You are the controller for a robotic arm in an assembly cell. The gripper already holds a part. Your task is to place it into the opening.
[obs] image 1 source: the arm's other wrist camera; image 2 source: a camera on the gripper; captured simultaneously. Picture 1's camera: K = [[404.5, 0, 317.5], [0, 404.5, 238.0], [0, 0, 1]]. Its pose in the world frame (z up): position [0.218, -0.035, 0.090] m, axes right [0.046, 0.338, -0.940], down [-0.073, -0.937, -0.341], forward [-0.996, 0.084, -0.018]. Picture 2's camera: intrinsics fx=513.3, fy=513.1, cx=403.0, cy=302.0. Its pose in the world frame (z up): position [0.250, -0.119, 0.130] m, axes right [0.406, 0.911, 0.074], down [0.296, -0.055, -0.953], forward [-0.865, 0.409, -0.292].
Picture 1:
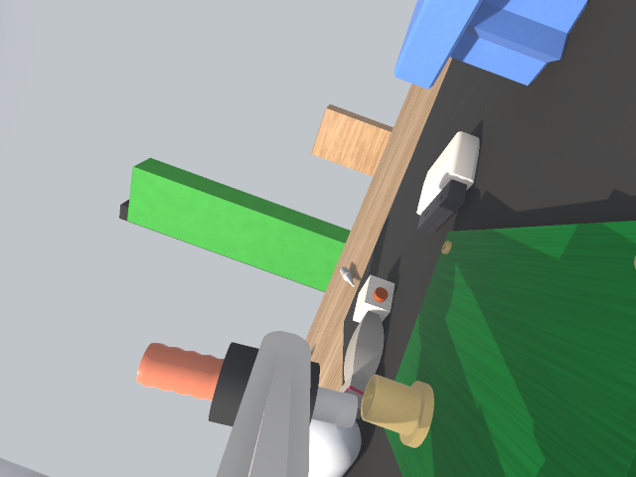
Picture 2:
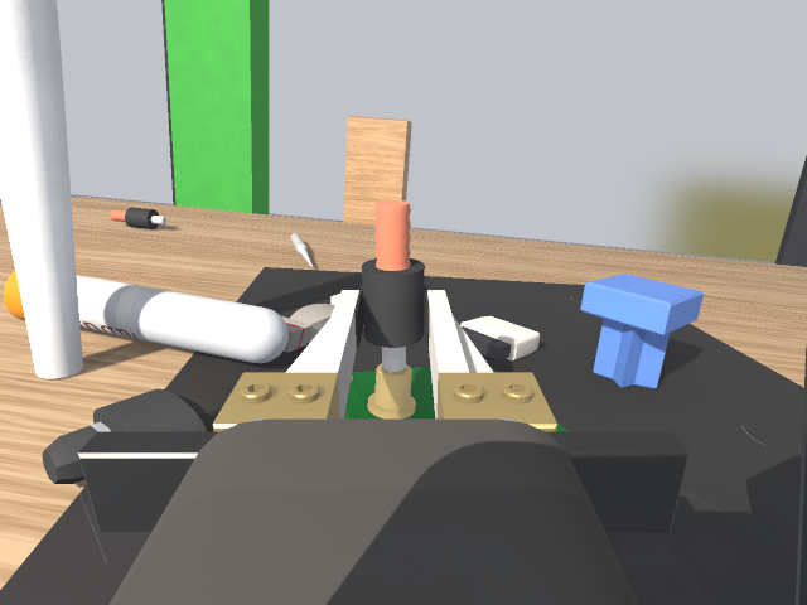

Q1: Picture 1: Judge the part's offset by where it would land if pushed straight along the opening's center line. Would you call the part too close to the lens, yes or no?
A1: Yes
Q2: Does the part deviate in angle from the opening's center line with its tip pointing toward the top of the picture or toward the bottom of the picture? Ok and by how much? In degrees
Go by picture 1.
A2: up, 6°
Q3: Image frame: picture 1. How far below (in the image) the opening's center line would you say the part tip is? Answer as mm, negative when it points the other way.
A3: 4.3
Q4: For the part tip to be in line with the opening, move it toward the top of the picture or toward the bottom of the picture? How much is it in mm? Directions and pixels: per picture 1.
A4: up, 4.3 mm
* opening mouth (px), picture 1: (368, 396)
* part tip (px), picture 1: (353, 411)
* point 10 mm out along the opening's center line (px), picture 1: (329, 382)
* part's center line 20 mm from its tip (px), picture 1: (268, 391)
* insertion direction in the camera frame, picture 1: [0.94, 0.34, 0.02]
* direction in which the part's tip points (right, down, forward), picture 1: [0.97, 0.25, 0.06]
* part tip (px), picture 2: (393, 366)
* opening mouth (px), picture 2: (394, 368)
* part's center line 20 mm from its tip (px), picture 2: (393, 302)
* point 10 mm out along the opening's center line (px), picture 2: (396, 338)
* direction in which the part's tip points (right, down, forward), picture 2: [0.00, 0.93, 0.36]
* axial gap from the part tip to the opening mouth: 3.6 mm
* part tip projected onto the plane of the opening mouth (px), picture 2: (393, 377)
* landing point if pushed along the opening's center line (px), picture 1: (368, 416)
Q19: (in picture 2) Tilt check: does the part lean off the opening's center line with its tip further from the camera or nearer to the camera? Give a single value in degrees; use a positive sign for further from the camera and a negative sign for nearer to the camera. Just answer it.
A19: 4
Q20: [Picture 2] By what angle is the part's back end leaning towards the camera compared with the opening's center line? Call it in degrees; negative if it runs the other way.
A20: 4
